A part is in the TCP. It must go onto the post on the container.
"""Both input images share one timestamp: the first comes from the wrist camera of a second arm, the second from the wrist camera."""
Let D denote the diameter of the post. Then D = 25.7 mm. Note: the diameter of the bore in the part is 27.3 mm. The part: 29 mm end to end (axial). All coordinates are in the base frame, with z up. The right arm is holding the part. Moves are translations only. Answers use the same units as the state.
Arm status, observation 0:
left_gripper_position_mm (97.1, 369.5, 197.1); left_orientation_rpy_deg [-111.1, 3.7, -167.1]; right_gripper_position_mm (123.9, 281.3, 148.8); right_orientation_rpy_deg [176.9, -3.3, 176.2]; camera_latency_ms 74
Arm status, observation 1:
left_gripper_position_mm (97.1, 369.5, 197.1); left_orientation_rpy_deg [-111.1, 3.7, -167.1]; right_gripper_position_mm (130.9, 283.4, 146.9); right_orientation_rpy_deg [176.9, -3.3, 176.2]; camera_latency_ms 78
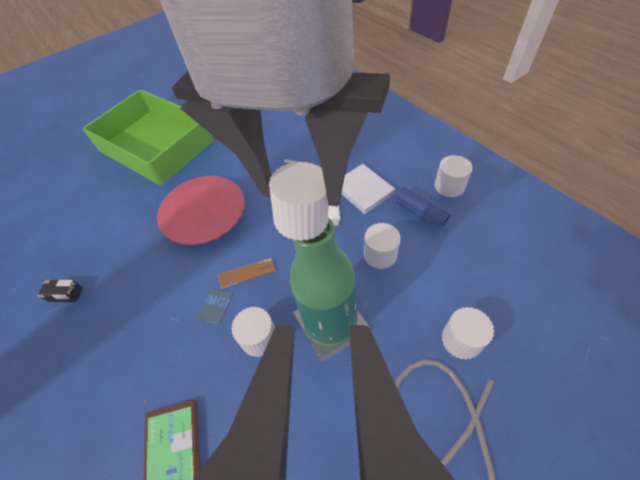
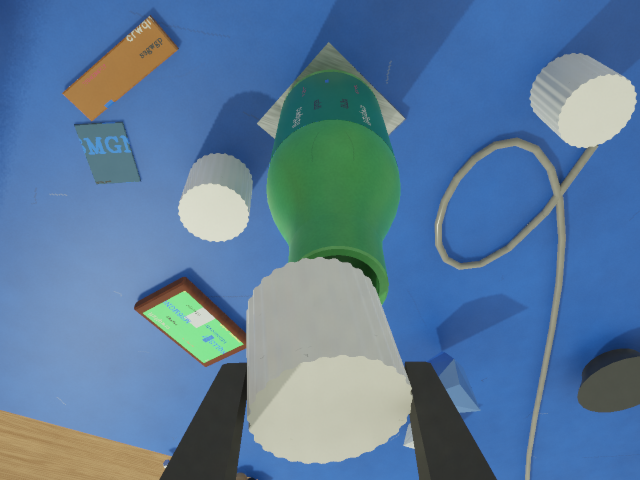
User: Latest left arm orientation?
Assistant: [-111.1, 3.7, -167.1]
